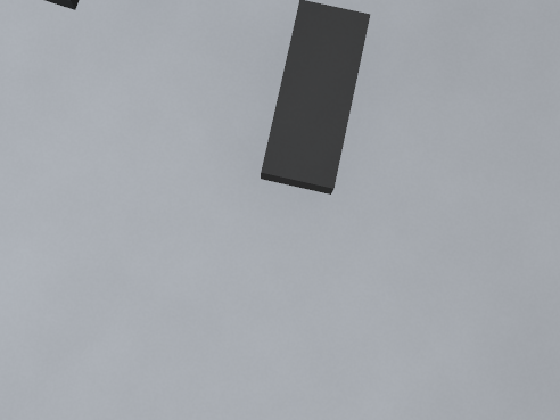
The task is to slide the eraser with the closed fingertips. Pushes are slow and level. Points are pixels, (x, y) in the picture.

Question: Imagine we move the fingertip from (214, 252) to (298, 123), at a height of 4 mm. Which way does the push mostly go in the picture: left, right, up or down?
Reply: up

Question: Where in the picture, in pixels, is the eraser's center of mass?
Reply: (315, 96)

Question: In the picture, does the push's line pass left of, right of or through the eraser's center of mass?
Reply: Through it

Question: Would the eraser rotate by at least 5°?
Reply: No
